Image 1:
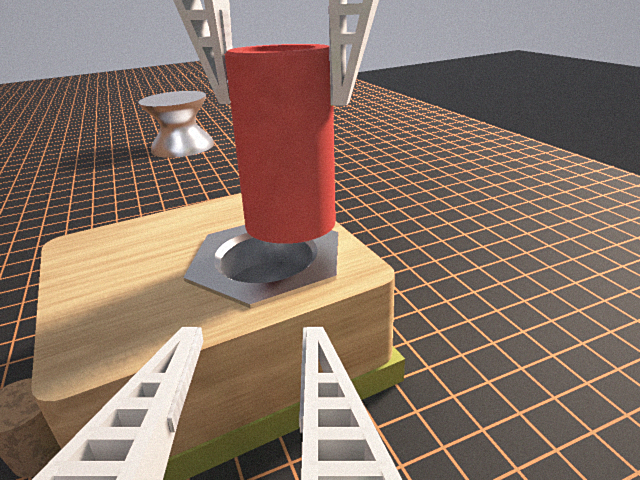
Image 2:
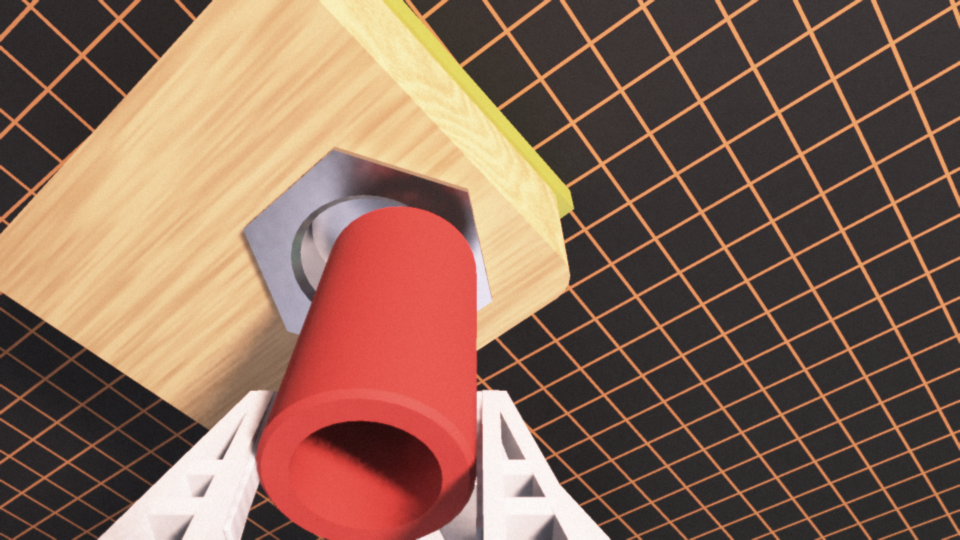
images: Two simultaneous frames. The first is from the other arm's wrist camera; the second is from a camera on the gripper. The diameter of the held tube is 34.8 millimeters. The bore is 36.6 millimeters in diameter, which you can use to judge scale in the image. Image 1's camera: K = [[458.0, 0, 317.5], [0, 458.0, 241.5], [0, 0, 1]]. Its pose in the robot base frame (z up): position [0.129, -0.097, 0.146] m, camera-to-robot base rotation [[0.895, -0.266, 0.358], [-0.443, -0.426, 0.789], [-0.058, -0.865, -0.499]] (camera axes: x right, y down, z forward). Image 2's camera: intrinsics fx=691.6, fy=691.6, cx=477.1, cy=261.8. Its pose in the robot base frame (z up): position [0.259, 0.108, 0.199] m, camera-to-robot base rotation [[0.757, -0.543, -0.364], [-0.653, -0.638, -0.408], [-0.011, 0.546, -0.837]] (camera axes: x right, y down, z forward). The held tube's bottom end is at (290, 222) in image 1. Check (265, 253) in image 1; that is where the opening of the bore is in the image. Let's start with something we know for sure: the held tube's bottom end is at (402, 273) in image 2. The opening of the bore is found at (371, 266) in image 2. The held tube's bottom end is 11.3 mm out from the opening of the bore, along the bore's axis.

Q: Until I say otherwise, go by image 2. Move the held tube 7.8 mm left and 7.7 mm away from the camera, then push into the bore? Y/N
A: No. Swing the held tube's tail end 3° away from the camera, pivoting on its tip. Then make that move, and slide it straight in.
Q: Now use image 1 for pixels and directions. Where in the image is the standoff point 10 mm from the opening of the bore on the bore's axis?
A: (262, 230)
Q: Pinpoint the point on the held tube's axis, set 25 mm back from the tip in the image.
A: (286, 160)
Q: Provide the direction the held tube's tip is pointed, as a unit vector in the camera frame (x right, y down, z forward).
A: [0.03, 0.89, 0.46]
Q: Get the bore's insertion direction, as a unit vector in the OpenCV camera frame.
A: [0.06, 0.86, 0.50]
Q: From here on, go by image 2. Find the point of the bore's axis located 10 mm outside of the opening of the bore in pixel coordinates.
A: (365, 289)
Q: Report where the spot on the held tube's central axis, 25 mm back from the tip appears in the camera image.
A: (391, 336)
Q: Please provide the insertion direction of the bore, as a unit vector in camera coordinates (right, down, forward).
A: [0.01, -0.55, 0.84]
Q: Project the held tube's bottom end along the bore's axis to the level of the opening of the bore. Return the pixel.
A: (407, 248)
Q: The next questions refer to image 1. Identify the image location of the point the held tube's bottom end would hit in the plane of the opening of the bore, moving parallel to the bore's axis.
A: (293, 247)
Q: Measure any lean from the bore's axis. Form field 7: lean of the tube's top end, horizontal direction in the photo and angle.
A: Right, 2°
